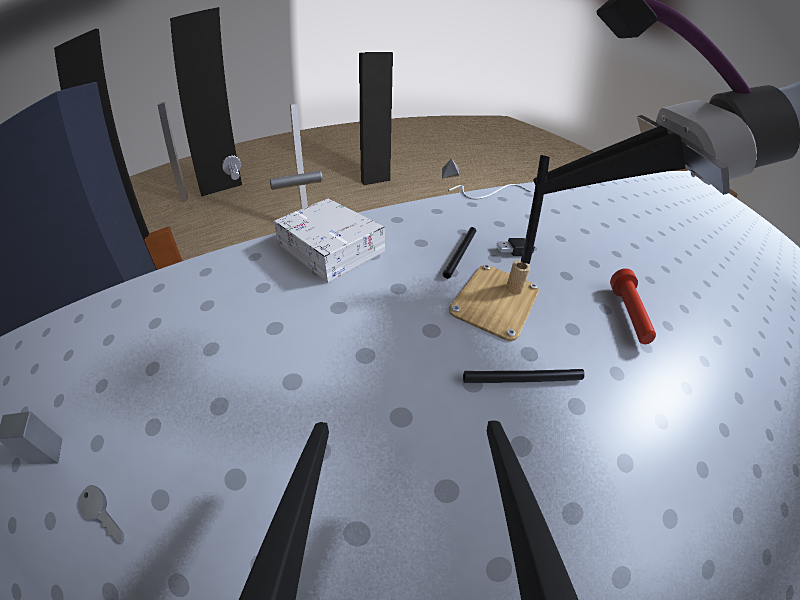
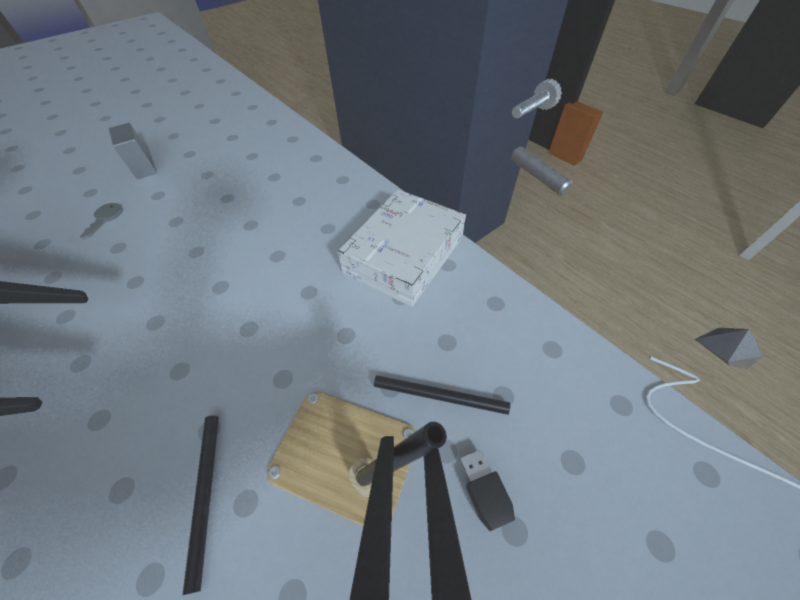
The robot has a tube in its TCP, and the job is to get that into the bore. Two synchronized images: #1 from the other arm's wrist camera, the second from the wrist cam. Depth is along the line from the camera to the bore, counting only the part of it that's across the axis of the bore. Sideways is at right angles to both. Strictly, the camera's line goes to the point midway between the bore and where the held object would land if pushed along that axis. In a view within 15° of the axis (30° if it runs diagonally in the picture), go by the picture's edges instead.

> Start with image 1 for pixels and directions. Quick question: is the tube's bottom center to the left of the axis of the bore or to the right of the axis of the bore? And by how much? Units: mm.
right, 2 mm
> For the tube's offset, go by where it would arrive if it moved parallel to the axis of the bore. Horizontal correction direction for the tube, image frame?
left
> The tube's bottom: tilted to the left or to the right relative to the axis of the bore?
right
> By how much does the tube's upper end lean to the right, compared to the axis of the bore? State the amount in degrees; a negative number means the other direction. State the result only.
-4
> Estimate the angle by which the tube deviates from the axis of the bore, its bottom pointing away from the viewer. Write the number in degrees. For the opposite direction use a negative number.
-20
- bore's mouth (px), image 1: [521, 265]
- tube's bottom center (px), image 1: [525, 262]
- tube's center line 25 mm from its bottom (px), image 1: [532, 229]
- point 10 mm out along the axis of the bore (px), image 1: [524, 254]
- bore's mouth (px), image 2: [364, 473]
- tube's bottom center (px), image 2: [364, 477]
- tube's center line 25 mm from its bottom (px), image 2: [379, 467]
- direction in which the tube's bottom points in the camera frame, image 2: [-0.33, 0.54, 0.77]
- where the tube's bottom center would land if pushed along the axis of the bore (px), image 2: [364, 478]
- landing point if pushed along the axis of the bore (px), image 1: [524, 265]
